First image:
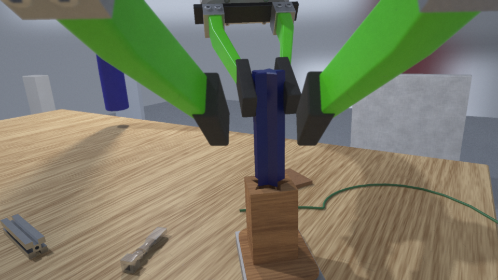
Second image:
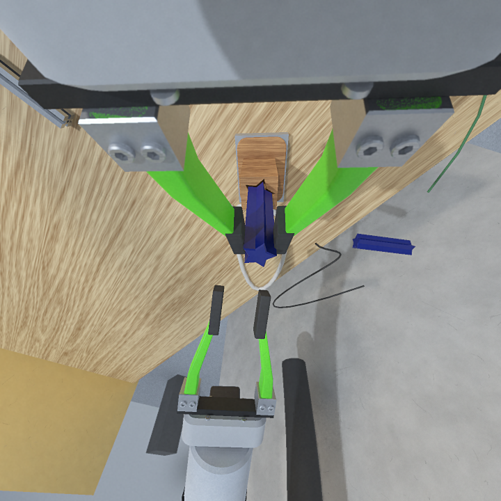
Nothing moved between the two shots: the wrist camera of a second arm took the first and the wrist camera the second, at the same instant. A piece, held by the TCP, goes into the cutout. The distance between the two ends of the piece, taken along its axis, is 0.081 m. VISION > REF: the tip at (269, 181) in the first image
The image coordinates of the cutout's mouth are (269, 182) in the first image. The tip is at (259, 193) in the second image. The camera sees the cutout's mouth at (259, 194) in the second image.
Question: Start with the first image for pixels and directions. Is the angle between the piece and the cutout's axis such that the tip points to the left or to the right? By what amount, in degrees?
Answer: 0.7° left

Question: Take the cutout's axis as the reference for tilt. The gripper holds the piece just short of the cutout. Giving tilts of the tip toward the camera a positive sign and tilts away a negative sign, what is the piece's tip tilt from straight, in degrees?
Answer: -4.7°

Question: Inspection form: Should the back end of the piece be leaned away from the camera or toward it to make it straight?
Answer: The back end should be leaned 4.7° away from the camera.

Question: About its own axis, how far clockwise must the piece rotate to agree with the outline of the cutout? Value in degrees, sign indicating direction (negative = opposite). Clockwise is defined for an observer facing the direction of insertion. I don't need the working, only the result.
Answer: 0.0
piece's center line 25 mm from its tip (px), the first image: (268, 150)
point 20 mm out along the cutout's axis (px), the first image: (269, 157)
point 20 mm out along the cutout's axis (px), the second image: (259, 204)
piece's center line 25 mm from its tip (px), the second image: (258, 208)
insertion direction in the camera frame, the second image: [0.03, -0.64, 0.77]
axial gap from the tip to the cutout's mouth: 0.9 mm
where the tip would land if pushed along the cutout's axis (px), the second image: (259, 192)
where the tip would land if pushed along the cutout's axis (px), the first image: (269, 182)

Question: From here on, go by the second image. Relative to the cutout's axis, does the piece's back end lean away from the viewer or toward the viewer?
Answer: away
